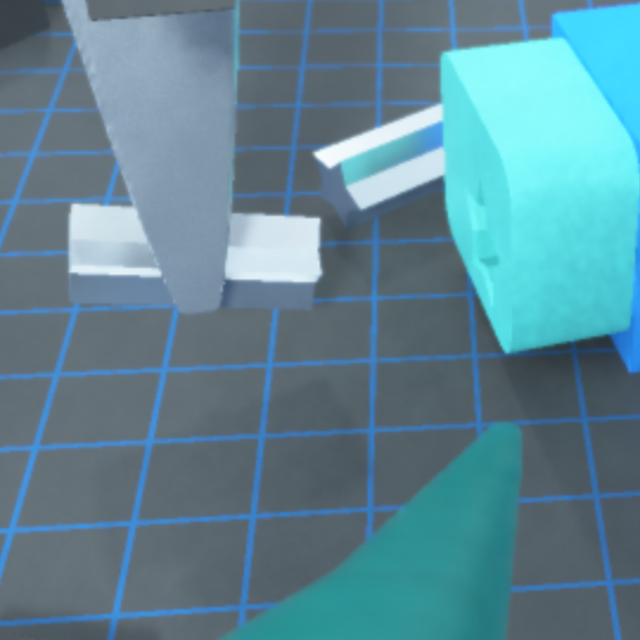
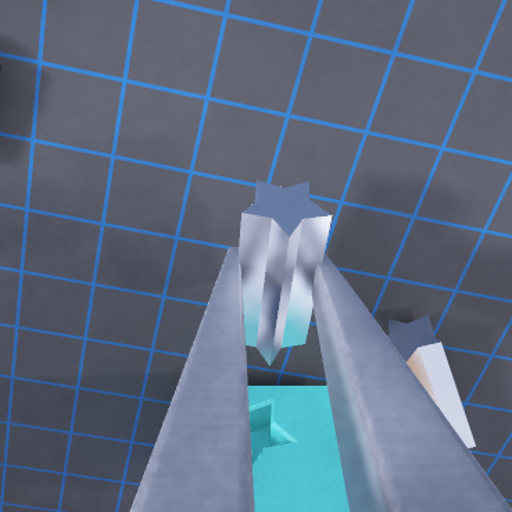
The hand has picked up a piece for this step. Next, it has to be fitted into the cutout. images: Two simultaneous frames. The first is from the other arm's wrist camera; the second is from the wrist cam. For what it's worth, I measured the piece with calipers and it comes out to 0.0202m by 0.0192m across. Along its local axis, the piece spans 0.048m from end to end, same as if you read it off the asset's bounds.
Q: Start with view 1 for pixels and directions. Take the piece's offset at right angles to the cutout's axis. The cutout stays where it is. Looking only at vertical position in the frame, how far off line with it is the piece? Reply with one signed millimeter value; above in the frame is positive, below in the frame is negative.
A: +1.8 mm
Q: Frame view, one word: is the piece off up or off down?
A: up
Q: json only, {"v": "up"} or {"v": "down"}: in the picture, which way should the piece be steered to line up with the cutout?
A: {"v": "down"}
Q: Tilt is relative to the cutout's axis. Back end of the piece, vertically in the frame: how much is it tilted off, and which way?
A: 11.9°, up
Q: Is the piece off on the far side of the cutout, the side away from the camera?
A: Yes
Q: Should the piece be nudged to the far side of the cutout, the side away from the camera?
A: No
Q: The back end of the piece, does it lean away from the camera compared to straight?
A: No
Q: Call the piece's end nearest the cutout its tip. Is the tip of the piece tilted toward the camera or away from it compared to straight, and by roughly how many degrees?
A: Away from the camera, 6.3°
